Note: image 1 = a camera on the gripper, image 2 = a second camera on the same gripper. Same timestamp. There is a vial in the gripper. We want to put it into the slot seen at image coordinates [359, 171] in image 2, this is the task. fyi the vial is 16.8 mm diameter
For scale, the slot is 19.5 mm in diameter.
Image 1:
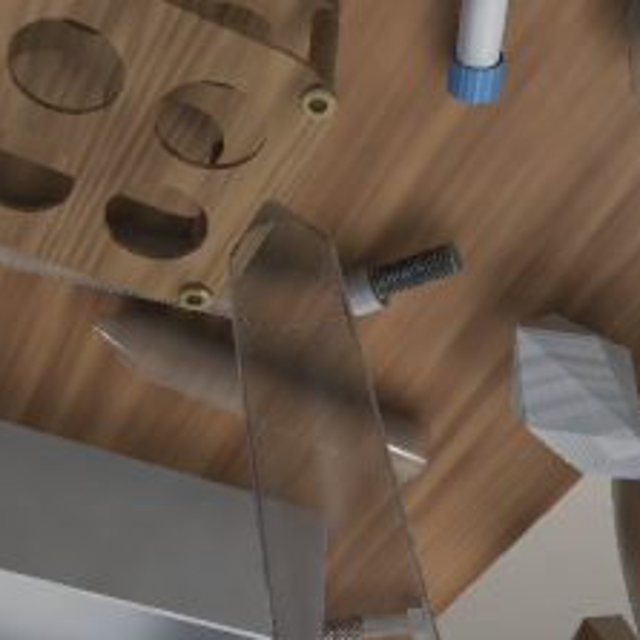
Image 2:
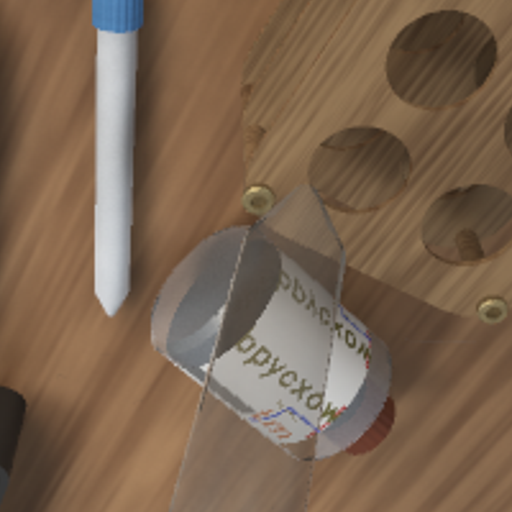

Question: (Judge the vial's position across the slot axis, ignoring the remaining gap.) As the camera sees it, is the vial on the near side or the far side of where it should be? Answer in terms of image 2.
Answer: the near side
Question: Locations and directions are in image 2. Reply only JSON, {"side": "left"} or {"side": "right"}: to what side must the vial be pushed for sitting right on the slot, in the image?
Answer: {"side": "right"}
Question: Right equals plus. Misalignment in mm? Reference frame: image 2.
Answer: -10.1 mm
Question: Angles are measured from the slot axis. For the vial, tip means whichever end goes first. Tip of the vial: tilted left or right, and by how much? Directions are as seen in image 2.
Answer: Right by 13°
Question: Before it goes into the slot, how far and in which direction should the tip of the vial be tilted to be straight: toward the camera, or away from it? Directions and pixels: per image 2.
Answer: 5° away from the camera
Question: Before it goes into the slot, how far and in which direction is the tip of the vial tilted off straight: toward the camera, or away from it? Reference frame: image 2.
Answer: 5° toward the camera
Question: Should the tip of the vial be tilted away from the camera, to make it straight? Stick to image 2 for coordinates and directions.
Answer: Yes
